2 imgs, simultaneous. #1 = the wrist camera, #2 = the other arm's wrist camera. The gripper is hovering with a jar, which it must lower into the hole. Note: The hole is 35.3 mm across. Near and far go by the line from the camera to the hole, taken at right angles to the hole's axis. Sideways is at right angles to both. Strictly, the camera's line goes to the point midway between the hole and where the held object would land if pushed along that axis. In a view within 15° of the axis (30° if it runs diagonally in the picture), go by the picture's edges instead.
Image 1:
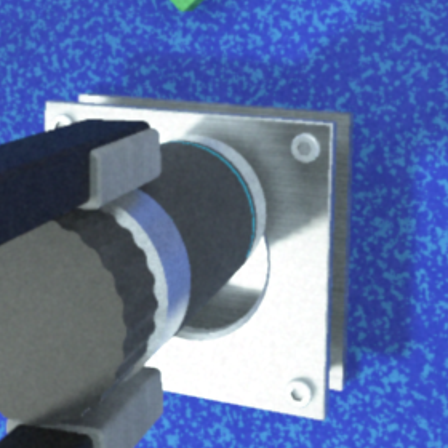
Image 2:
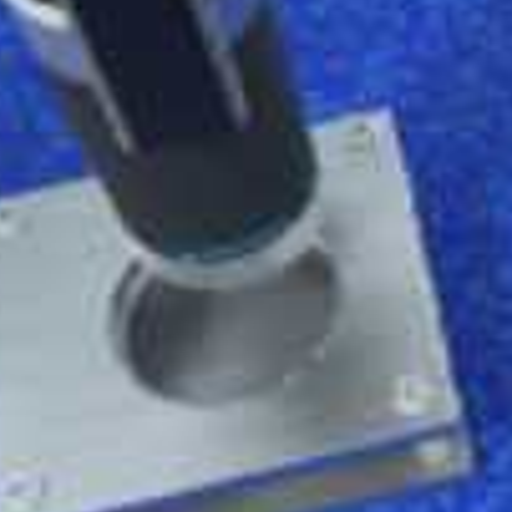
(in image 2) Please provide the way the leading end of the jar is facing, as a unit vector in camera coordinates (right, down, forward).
[0.01, 0.54, 0.84]
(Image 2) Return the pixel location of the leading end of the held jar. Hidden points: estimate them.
[231, 214]
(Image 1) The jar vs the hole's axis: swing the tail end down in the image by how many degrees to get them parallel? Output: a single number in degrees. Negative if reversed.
-1
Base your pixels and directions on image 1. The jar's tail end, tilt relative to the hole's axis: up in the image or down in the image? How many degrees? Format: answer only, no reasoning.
1 degree down
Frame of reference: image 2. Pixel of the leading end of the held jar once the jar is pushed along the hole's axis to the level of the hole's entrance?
[240, 233]
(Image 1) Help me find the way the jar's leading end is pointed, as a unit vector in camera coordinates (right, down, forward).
[0.31, 0.00, 0.95]
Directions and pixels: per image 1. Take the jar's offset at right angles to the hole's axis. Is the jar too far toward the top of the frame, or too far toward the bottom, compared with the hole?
Too far toward the top
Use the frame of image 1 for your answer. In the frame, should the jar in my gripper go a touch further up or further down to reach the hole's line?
down
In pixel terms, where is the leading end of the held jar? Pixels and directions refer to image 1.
[198, 206]
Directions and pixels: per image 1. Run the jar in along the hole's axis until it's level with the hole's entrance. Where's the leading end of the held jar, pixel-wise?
[207, 201]
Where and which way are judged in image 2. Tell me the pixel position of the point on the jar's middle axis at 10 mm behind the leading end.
[215, 177]
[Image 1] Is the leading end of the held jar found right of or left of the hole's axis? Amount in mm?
4.1 mm right
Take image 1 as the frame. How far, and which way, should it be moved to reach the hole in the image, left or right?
4.1 mm left
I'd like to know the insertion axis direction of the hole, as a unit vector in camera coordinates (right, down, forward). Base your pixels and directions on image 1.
[0.35, 0.01, 0.94]
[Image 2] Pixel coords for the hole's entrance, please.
[226, 302]
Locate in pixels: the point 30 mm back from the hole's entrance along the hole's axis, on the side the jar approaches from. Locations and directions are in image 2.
[167, 190]
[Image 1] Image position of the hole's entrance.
[190, 256]
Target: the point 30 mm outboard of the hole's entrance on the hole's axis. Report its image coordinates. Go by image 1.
[133, 295]
